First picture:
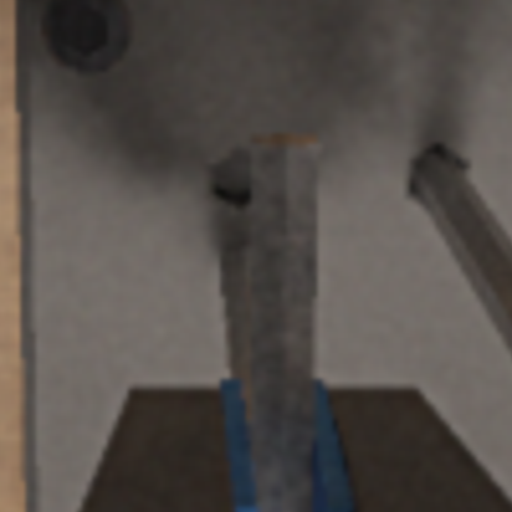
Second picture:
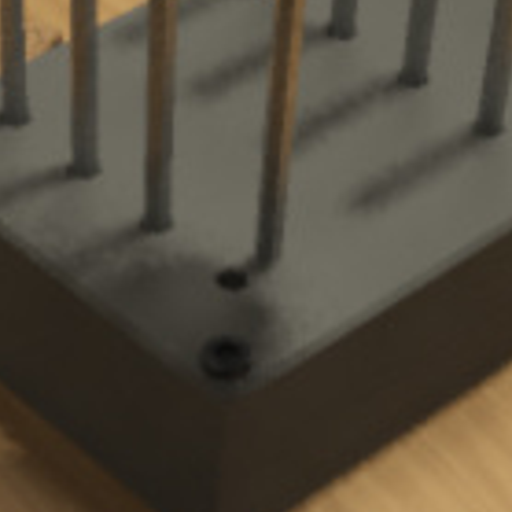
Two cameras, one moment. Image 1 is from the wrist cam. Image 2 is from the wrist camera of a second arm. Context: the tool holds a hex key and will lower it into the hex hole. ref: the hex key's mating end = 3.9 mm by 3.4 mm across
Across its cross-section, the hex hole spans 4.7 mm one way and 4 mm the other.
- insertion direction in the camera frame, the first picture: [-0.02, -0.27, 0.96]

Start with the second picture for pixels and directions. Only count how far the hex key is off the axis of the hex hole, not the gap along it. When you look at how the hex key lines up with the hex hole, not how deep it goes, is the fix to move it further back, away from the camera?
No

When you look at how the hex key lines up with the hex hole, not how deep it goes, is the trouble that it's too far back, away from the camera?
Yes
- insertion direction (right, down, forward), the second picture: [-0.06, 0.64, 0.77]
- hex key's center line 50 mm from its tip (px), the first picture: (270, 468)
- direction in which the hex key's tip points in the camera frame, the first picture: [0.00, -0.25, 0.97]
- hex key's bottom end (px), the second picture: (267, 255)

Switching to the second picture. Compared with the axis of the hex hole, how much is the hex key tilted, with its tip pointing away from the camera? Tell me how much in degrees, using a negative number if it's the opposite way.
1

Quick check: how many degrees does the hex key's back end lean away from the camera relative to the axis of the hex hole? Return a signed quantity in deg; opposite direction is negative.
-1
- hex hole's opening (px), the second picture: (232, 278)
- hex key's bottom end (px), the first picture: (241, 267)
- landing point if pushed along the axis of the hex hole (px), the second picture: (267, 256)
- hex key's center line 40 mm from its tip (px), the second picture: (288, 11)
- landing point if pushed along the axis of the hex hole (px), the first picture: (241, 266)
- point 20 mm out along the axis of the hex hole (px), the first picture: (255, 241)
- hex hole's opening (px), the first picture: (239, 180)
